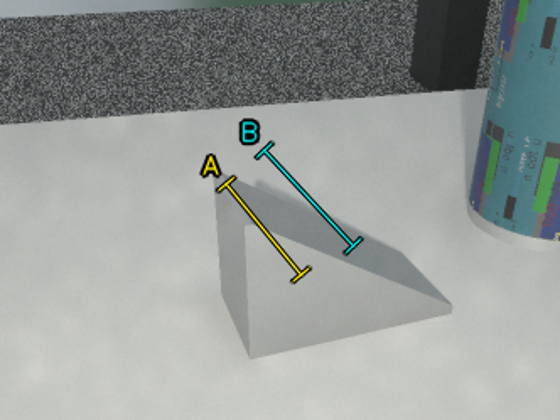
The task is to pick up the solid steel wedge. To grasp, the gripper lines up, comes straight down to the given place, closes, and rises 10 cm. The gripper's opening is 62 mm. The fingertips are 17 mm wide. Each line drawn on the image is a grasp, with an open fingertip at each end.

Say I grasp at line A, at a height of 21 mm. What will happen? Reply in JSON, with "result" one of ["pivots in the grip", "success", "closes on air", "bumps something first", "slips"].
{"result": "bumps something first"}
